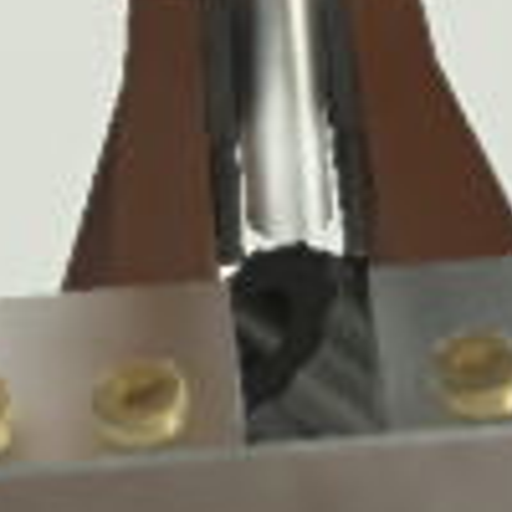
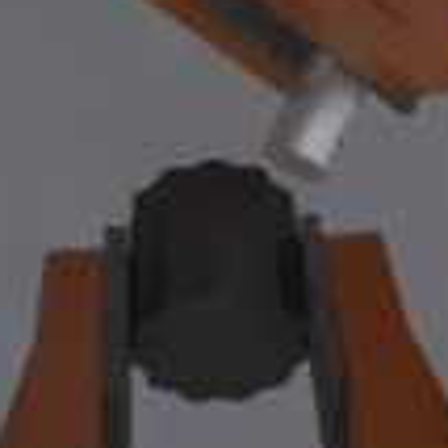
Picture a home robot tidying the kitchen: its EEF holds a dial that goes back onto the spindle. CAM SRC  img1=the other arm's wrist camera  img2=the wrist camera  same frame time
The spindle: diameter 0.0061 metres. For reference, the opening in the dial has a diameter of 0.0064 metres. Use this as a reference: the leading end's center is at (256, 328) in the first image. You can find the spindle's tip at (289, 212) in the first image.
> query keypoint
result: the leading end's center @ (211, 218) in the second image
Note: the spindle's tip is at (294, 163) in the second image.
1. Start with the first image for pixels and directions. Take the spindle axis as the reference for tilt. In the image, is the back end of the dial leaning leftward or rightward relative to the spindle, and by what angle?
Rightward, 37°
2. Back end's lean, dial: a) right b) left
a
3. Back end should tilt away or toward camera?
toward
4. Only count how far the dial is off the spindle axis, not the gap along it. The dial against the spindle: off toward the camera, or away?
toward the camera
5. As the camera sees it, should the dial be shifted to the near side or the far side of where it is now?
the far side
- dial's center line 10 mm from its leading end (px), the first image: (347, 397)
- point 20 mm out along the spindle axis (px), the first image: (305, 417)
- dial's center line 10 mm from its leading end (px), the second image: (218, 310)
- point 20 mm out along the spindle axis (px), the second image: (194, 371)
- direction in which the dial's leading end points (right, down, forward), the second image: [-0.03, -0.68, 0.73]
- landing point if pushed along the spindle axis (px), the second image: (248, 143)
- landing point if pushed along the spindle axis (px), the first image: (249, 247)
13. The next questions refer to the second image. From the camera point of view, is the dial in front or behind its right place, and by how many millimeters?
Behind, 1 mm
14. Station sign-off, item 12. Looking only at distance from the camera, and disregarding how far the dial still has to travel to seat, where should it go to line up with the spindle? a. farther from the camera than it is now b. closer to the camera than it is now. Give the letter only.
b
